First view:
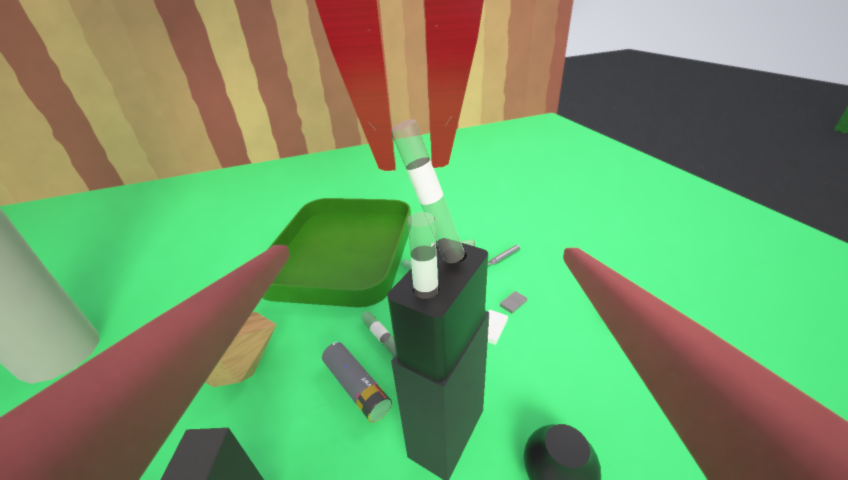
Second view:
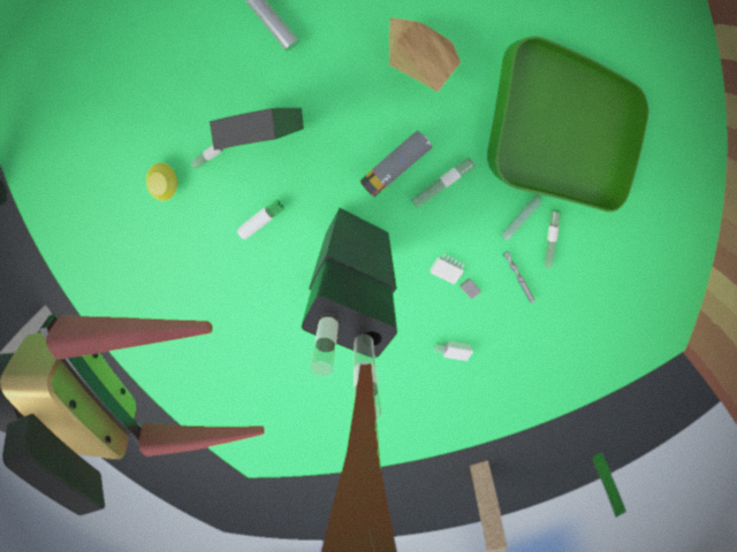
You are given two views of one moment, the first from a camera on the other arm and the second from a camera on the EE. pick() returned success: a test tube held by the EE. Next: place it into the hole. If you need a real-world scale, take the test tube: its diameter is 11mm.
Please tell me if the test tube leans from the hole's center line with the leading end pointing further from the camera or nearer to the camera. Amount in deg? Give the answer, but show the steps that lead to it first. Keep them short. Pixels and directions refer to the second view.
If it were straight, the test tube would be seen about 43° from end-on
It's seen about 25° from end-on
Its back end leans 43 - 25 = 18° nearer to the camera, so its leading end points further from the camera
Answer: Further, 18°

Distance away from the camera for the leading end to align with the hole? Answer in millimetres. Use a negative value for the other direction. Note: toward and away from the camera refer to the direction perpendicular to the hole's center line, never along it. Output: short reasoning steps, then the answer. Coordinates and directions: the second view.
The second view: leading end at x=363, y=341, hole at x=372, y=338
The first view: leading end at x=454, y=256, hole at x=454, y=255
Let g be the gap along the axis, d the offset away from the second view's camera, and s the offset to the right in the second view
s ≈ -5.1 mm
In the second view it looks 1.7 mm out along the axis: 0.67 g + 0.74 d + 0.01 s = 1.7
In the first view it looks -0.1 mm across the axis (right is positive): 1.0 d - 0.02 s = -0.1
Solving: g = 2.8 mm, d = -0.2 mm
Answer: 0.2
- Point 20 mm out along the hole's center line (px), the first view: x=454, y=221
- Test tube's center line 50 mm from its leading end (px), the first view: x=418, y=165
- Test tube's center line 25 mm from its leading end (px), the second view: x=364, y=362
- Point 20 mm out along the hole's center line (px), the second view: x=372, y=362
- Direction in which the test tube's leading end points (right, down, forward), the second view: [-0.04, -0.23, 0.97]
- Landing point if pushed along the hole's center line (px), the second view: x=363, y=338
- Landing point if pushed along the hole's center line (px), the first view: x=454, y=261

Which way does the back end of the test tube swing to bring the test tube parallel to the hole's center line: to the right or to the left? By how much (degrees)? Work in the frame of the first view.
Right, 17°
